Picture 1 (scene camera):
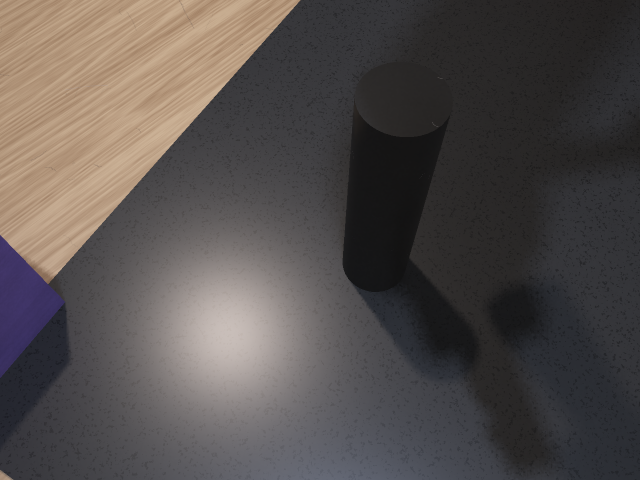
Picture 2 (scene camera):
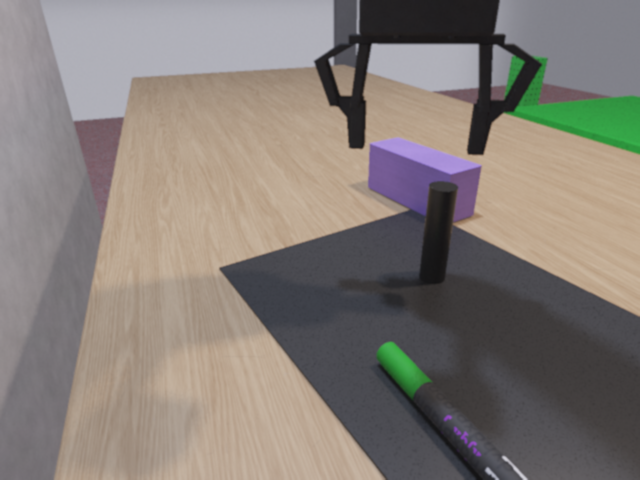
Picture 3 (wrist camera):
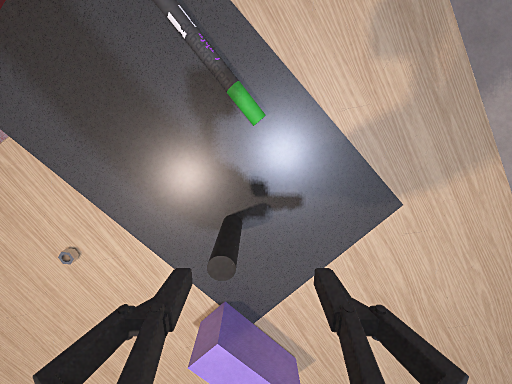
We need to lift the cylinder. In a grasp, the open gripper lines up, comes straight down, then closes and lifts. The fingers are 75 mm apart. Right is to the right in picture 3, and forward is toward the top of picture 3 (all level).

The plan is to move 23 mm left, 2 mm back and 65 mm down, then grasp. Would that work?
No.

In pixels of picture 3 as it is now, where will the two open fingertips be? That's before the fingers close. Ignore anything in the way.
(186, 232) and (269, 232)

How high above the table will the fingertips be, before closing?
56 mm
